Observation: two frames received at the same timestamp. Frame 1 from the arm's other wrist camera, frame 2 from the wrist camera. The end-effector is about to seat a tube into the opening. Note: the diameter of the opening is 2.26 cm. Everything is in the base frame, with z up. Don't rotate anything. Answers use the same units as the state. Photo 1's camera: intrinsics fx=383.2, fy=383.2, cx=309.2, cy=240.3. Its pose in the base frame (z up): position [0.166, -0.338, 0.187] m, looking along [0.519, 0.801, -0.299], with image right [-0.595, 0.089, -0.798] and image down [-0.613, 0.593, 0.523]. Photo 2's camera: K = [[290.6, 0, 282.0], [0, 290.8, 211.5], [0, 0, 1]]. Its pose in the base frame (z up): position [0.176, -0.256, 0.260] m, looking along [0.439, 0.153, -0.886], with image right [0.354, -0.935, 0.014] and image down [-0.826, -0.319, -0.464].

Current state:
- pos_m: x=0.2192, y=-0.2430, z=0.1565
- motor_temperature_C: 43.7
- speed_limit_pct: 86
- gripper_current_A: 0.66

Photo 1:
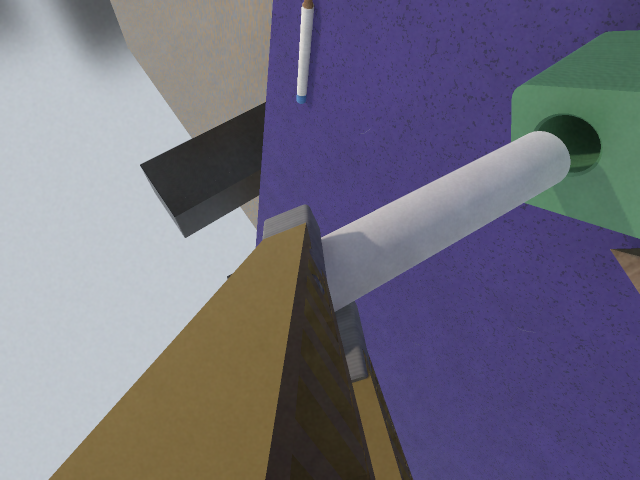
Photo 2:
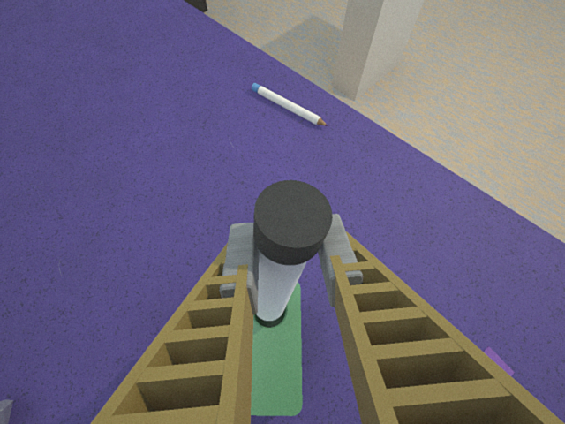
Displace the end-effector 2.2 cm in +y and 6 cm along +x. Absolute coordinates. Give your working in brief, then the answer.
Now at x=0.2192, y=-0.2430, z=0.1565
Move by x=0.0600, y=0.0220, z=0.0000
x: 0.2192 + 0.0600 = 0.2792
y: -0.2430 + 0.0220 = -0.2210
z: 0.1565 + 0.0000 = 0.1565
So: x=0.2792, y=-0.2210, z=0.1565

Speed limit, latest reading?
86%
